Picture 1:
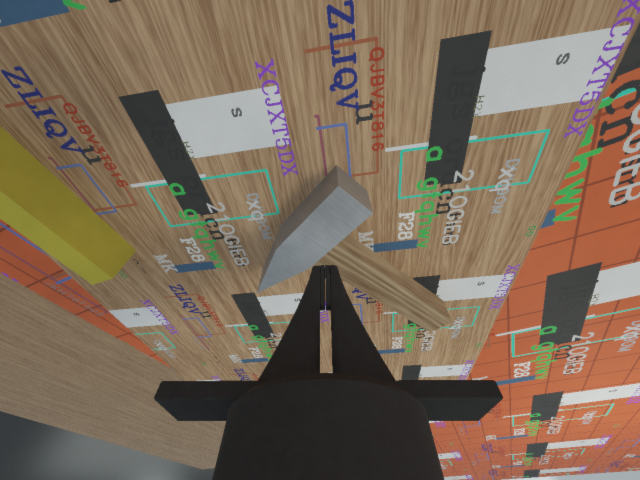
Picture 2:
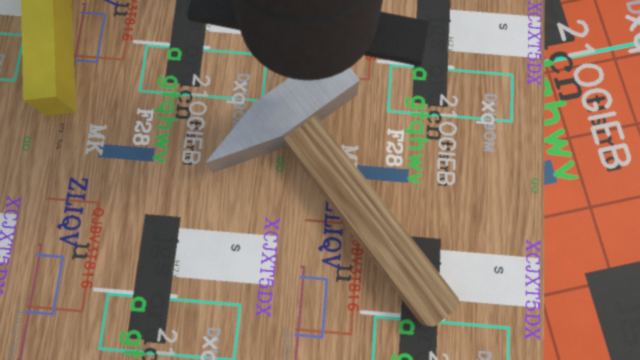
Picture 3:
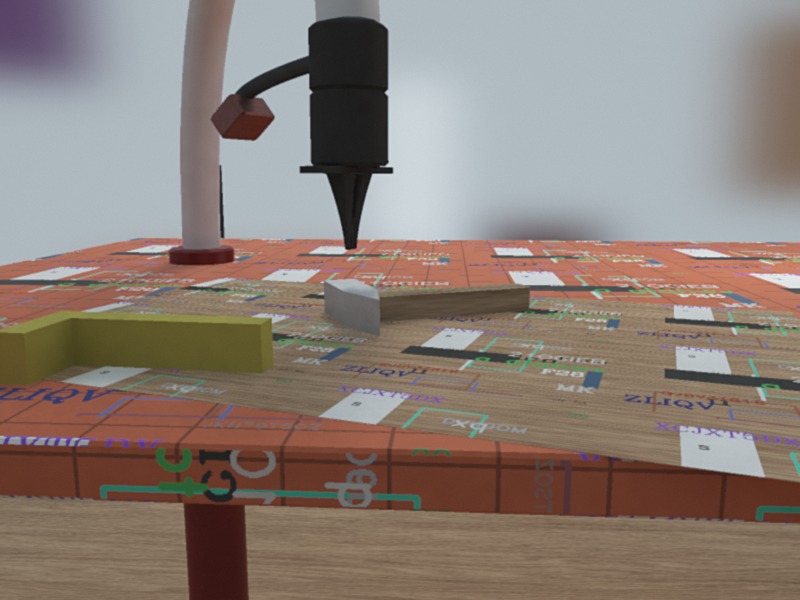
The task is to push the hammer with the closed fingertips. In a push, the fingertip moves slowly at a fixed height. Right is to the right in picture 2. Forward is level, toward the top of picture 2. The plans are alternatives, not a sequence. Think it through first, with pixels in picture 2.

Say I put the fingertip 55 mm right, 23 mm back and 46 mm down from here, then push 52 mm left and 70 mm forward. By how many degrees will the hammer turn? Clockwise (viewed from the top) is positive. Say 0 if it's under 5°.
Center of mass: (298, 118)
Path: (393, 134) to (314, 36)
Looking along the push, its line passes 44 mm right of the center of mass.
Pushing on the right turns it counterclockwise.
Answer: -46

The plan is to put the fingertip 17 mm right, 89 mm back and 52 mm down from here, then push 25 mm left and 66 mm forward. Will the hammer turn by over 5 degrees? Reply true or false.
Center of mass: (298, 118)
Path: (335, 234) to (298, 135)
Looking along the push, its line passes 4 mm left of the center of mass.
The fingertip meets that side 74° from head-on, so it slides along it, and the force ends up right of the center of mass.
That turns it counterclockwise.
Answer: true
